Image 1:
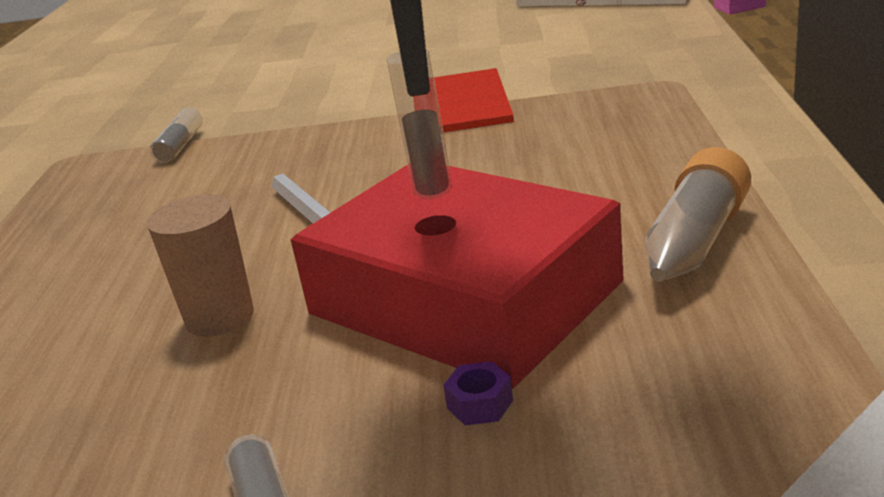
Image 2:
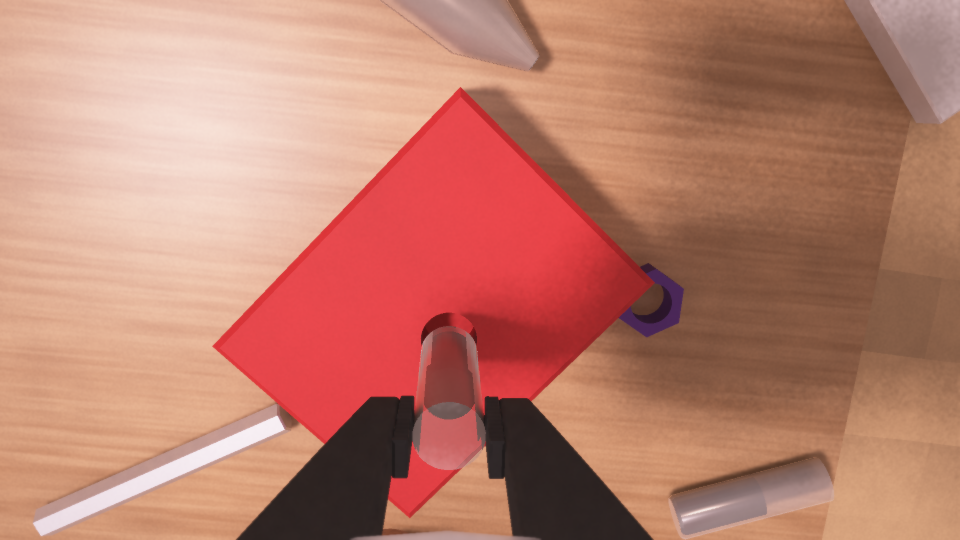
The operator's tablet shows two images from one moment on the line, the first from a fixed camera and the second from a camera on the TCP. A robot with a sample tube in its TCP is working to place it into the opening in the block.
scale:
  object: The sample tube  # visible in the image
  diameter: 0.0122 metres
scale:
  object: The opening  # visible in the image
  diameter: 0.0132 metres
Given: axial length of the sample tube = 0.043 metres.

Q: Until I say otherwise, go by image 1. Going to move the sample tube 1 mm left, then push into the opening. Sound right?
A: Yes. It's already straight, so go ahead.
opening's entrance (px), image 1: (435, 225)
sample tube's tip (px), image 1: (433, 190)
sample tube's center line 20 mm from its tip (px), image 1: (421, 130)
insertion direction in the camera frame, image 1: [0.13, 0.86, 0.49]
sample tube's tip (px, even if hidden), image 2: (449, 351)
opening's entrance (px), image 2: (448, 339)
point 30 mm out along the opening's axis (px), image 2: (447, 383)
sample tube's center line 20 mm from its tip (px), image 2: (449, 385)
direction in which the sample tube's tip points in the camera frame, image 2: [-0.04, -0.23, 0.97]
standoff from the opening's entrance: 12 mm
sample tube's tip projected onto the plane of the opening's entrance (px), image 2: (449, 336)
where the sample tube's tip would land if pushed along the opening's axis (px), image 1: (438, 224)
